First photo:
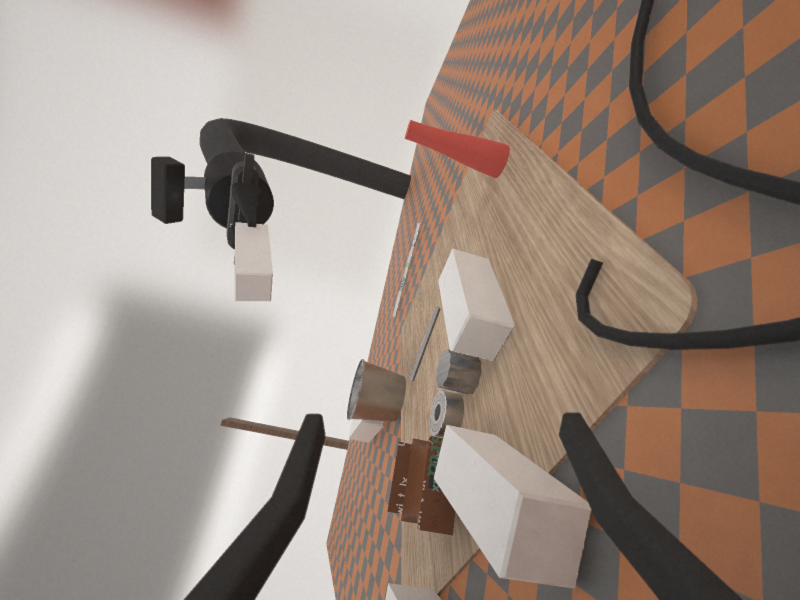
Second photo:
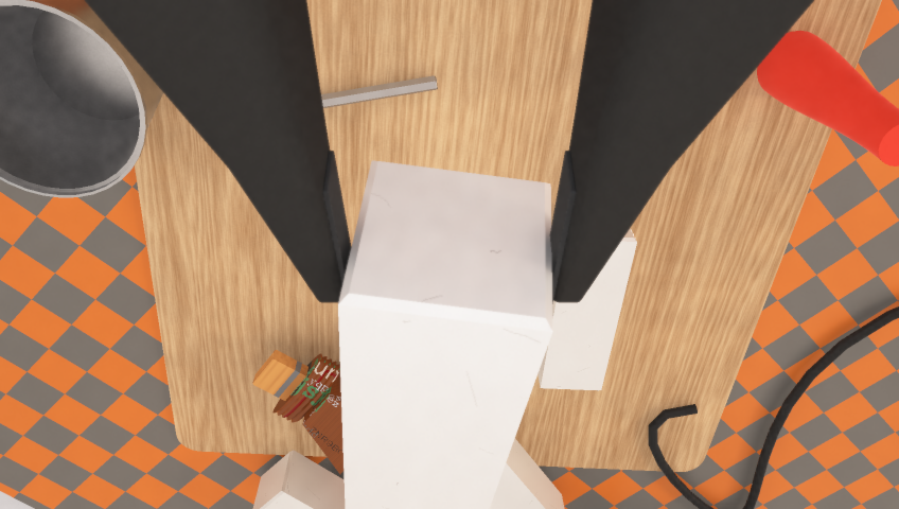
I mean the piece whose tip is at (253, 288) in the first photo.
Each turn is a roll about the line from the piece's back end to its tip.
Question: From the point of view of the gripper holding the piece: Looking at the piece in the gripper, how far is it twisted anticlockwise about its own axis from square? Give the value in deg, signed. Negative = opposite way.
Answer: -5

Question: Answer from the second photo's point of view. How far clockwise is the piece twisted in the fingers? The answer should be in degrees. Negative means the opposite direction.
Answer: 5

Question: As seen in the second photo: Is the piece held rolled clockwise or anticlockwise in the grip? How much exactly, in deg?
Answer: Clockwise, 5°
